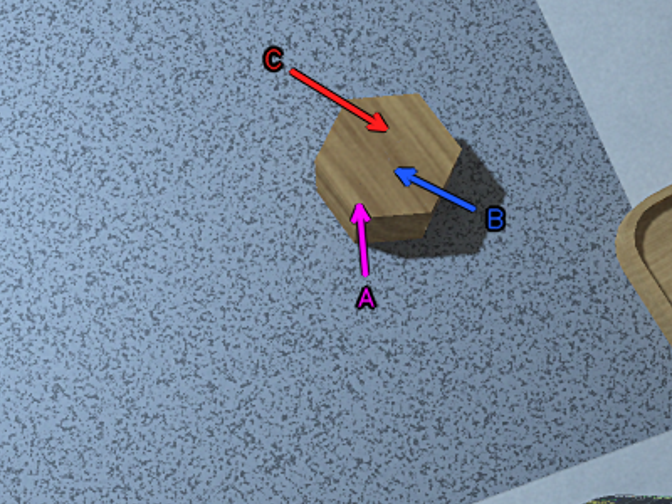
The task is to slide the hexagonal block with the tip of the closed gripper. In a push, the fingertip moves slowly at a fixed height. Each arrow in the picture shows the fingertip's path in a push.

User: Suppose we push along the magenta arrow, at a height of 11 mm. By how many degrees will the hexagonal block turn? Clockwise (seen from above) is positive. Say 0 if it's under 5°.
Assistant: 11
